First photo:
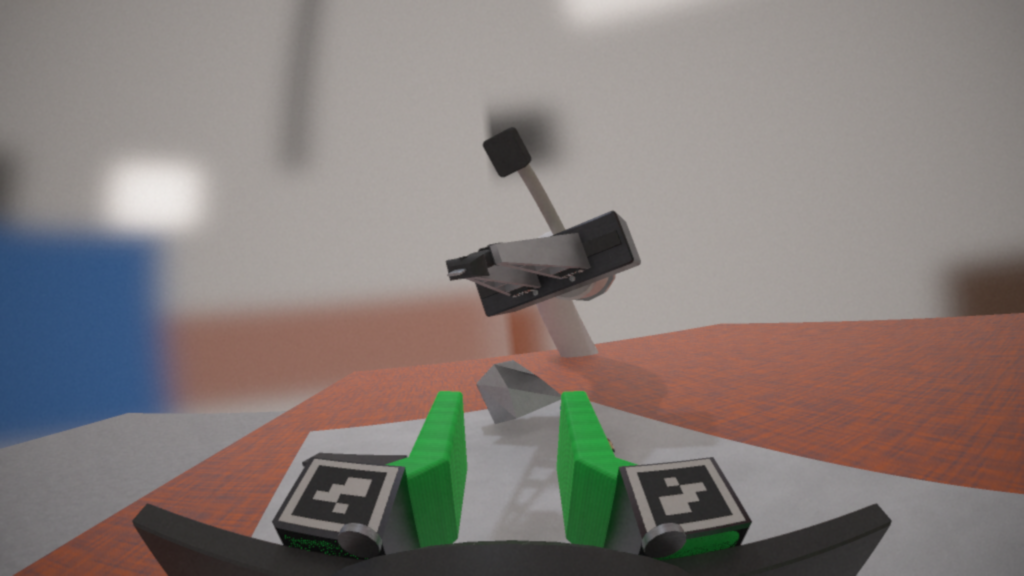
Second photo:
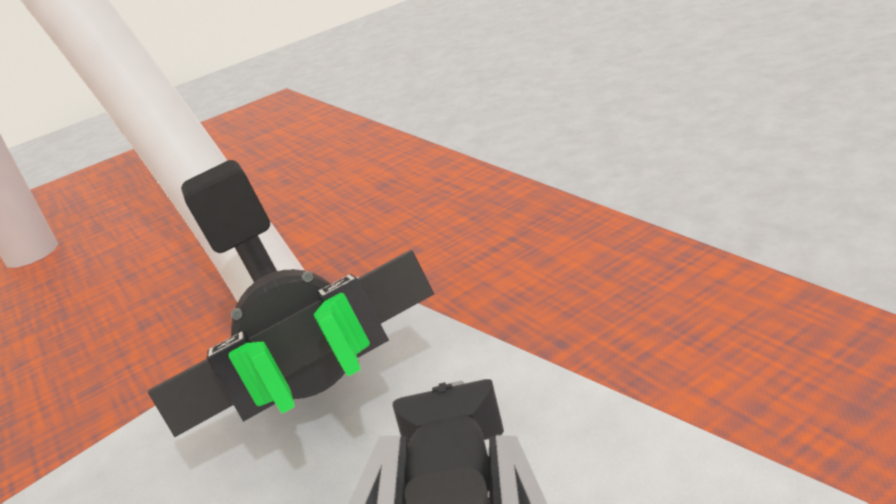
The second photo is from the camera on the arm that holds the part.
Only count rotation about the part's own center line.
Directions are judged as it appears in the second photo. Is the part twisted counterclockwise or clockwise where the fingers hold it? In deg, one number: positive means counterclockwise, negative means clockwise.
13
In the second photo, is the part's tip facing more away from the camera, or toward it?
Away
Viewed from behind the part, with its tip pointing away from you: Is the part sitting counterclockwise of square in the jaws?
Yes
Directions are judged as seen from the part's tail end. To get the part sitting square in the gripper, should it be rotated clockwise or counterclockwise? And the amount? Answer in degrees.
Clockwise, 13°
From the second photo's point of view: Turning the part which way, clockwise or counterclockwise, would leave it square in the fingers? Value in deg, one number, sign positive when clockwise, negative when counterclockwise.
13
